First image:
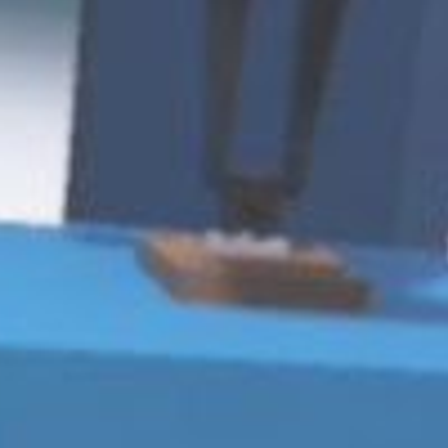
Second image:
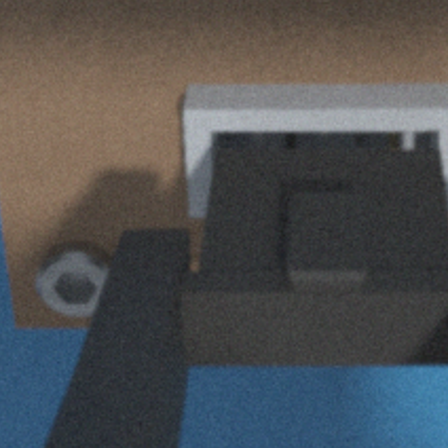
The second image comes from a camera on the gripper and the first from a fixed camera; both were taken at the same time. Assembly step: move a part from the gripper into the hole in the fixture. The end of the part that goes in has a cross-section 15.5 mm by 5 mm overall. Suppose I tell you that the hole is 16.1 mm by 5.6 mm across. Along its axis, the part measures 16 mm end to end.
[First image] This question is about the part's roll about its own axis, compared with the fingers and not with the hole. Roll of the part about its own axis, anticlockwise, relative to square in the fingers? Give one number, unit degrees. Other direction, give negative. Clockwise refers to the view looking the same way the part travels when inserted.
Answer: 0
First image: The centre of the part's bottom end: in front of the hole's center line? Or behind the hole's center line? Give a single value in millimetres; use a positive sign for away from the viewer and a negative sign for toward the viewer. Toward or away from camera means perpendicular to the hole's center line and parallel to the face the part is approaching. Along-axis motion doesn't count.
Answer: -0.2
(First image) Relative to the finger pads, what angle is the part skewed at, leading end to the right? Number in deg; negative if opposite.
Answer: 0
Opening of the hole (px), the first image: (247, 238)
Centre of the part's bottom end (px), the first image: (247, 232)
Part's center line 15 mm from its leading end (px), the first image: (254, 175)
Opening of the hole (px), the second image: (324, 164)
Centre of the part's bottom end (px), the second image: (327, 176)
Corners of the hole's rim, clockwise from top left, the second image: (209, 131), (439, 130), (437, 196), (212, 197)
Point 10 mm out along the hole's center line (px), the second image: (324, 253)
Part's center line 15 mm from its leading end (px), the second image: (327, 322)
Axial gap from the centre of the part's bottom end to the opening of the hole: 1.7 mm
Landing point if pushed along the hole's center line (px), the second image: (327, 163)
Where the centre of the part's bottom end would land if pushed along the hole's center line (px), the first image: (246, 238)
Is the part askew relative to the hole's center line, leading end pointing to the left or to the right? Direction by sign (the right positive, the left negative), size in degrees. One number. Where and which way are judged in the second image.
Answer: 0
